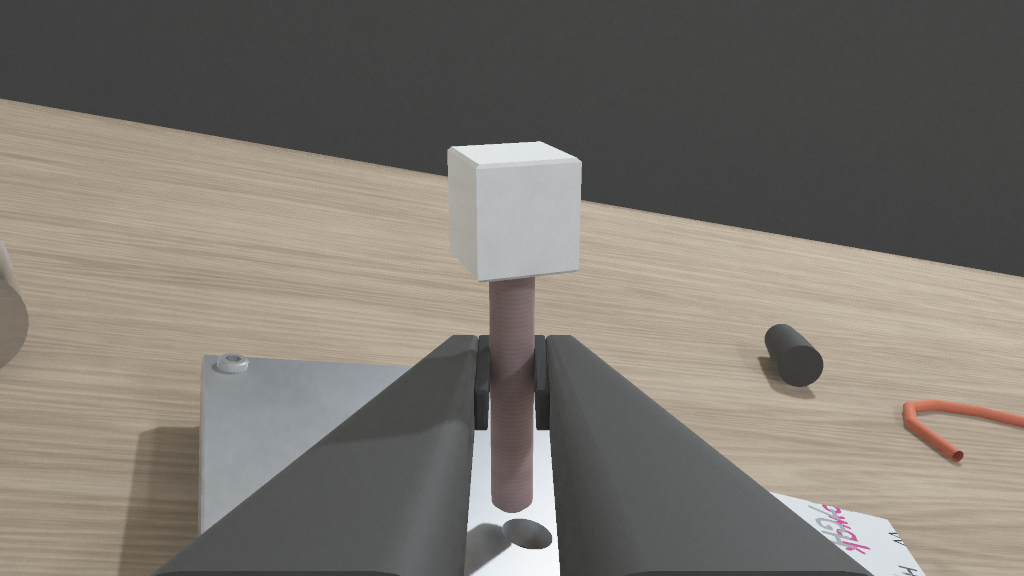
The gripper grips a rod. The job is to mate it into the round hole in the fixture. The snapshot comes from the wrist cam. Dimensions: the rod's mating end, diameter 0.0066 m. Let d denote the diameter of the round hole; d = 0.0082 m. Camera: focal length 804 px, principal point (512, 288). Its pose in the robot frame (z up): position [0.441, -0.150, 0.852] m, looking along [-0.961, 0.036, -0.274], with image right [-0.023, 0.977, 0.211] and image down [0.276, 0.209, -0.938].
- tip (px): (512, 504)
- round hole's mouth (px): (527, 533)
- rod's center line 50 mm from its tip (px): (512, 196)
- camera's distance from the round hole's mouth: 13.3 cm
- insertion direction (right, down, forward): [-0.21, 0.94, 0.27]
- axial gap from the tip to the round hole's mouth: 3.4 mm
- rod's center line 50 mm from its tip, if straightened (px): (586, 200)
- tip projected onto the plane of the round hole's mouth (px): (507, 523)
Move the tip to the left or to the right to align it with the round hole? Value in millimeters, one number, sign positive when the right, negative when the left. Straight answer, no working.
3.4
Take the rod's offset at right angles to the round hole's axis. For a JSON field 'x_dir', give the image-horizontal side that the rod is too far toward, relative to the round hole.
left
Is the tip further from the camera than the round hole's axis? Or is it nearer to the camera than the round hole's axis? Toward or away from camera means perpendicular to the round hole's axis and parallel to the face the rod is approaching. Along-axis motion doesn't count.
further
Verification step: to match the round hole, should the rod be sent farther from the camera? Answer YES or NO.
NO
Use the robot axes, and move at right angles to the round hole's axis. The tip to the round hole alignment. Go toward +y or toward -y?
+y
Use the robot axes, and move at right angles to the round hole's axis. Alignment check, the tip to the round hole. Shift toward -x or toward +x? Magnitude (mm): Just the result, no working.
+x, 1.8 mm
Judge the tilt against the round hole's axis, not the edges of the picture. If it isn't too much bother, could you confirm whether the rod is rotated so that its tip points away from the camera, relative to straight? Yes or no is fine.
Yes
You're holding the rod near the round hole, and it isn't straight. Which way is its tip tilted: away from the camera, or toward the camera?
away
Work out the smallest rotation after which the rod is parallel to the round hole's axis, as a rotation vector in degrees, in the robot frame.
[-12, -4, 0]
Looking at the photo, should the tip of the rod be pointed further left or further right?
It should be pointed further left.
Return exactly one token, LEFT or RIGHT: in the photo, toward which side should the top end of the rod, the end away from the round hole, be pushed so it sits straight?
RIGHT
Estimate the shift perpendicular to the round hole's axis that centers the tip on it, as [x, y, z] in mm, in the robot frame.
[1.8, 3.2, 0.0]
